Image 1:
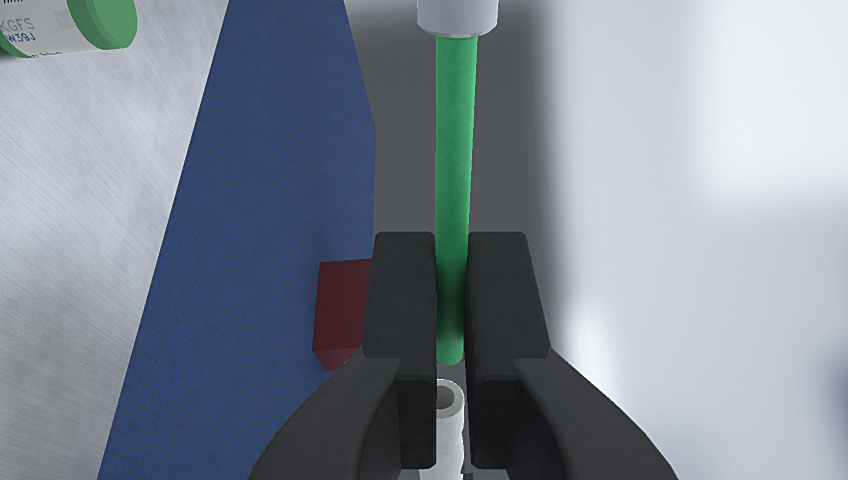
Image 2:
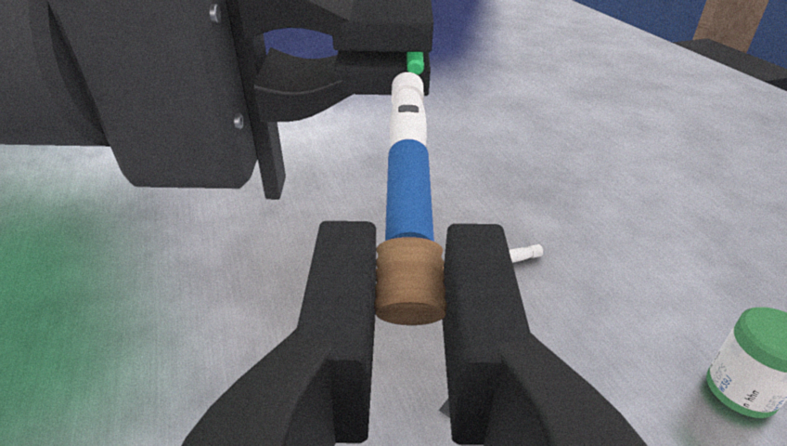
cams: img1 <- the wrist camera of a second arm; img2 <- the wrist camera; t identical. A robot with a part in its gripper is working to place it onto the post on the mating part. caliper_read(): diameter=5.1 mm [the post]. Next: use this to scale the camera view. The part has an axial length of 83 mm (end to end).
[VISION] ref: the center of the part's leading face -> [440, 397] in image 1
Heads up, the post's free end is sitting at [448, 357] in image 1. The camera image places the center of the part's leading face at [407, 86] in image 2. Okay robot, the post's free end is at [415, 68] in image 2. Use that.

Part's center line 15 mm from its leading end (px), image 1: [441, 443]
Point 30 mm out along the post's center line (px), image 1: [446, 450]
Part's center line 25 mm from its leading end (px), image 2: [408, 132]
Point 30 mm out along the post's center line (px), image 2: [418, 121]
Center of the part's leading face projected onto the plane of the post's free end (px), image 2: [407, 73]
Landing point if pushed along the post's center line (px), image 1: [440, 367]

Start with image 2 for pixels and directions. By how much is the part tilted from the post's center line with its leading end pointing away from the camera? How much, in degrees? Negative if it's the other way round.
+0.9

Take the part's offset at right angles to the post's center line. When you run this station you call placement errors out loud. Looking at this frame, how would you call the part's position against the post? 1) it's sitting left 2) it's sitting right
1

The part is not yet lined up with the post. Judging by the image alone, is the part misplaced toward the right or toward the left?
Toward the left

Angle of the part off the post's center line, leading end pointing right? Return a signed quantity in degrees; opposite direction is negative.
+0.2

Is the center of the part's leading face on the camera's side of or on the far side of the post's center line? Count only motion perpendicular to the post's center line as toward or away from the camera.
Far side

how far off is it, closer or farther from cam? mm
farther, 1 mm
